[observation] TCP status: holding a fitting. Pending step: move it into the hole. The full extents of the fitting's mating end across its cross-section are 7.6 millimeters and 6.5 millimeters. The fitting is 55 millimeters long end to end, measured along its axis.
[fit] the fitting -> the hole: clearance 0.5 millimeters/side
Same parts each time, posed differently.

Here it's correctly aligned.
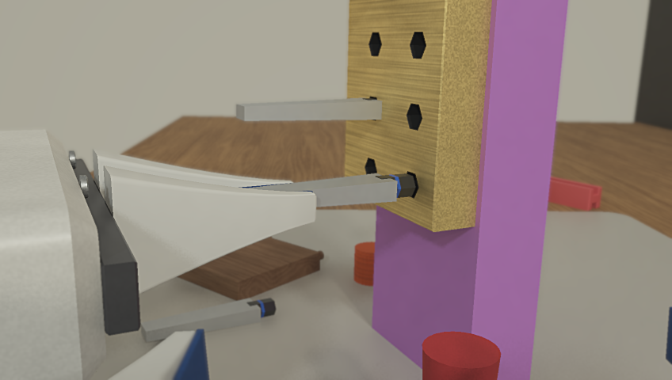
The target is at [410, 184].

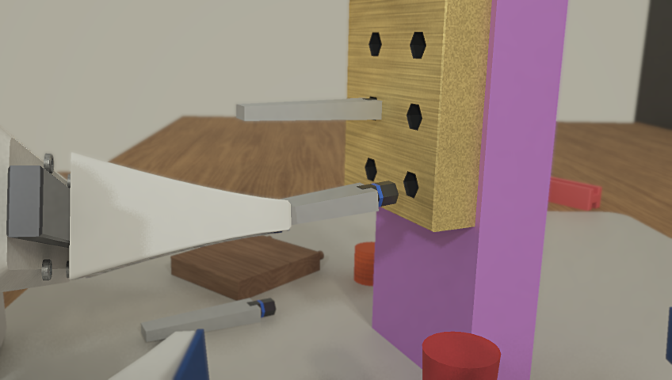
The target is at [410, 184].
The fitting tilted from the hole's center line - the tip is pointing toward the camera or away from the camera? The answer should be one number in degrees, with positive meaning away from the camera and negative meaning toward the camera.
-4
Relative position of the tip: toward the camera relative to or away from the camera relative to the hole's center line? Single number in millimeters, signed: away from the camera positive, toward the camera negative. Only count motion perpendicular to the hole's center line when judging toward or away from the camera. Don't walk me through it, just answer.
+0.6
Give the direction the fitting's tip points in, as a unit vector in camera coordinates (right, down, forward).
[0.92, -0.16, 0.37]

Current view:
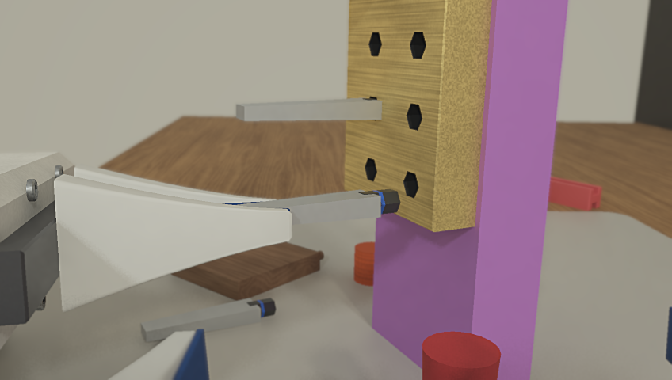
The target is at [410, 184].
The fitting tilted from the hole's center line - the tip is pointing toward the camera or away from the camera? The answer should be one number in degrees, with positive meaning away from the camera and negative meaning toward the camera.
0
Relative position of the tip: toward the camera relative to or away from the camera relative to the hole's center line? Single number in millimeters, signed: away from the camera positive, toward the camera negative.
-3.1
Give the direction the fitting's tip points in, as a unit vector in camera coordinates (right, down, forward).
[0.90, -0.08, 0.43]

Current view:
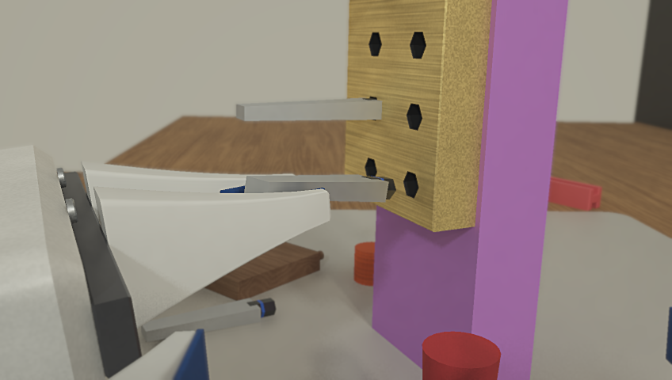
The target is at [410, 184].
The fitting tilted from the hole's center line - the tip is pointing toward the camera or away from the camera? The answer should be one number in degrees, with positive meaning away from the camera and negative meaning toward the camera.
+24
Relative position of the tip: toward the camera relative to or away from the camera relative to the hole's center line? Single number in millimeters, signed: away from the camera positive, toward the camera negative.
+4.8
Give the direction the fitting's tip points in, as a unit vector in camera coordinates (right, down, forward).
[0.65, 0.00, 0.76]

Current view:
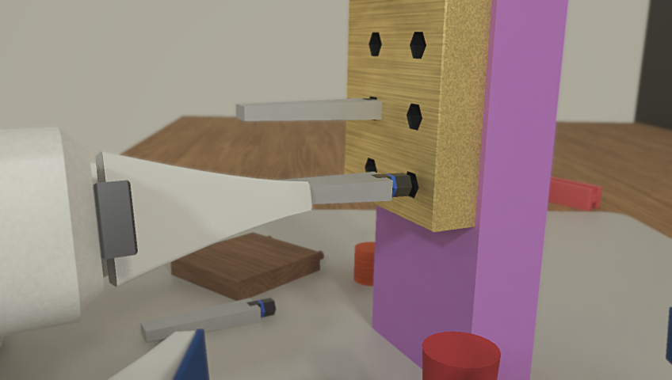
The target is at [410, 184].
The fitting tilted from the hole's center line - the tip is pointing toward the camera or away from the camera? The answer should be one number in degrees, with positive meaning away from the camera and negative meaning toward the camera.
-2
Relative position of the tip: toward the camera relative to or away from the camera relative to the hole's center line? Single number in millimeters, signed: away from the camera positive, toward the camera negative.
-0.3
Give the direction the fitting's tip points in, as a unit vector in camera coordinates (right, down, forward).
[0.91, -0.06, 0.40]

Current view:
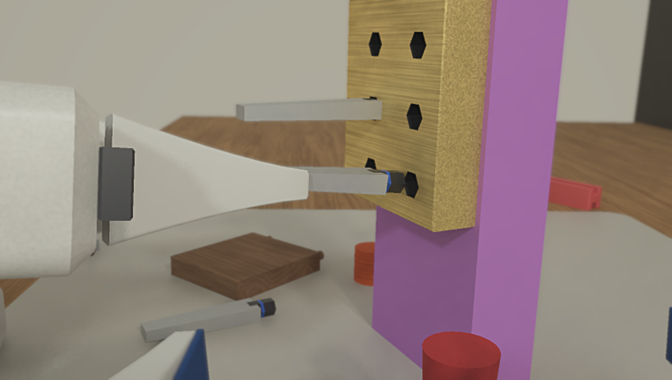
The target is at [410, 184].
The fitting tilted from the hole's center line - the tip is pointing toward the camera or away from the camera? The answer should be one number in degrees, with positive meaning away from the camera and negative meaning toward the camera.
+1
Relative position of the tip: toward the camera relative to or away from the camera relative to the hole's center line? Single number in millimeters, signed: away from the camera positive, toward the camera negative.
+5.7
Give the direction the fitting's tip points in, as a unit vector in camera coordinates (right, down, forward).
[0.89, 0.02, 0.45]

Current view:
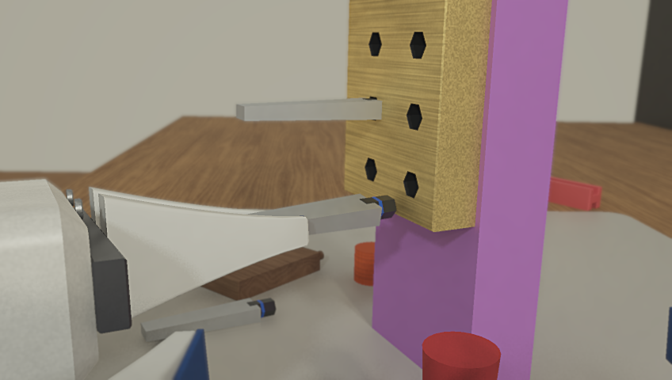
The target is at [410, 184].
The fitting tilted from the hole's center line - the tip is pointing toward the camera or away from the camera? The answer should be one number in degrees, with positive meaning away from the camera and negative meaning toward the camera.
+7
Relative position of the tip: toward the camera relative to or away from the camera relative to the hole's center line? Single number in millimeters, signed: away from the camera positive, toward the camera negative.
+10.6
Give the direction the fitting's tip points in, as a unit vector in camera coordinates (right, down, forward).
[0.84, -0.11, 0.54]

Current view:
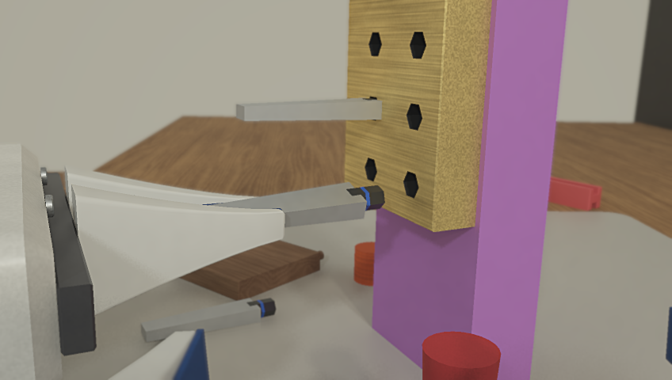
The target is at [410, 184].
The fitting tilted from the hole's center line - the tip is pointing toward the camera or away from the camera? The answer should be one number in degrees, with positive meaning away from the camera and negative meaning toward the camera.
0
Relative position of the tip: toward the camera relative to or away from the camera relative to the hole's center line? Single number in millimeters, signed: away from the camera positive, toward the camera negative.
+6.6
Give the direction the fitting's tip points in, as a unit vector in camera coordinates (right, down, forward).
[0.90, -0.12, 0.43]
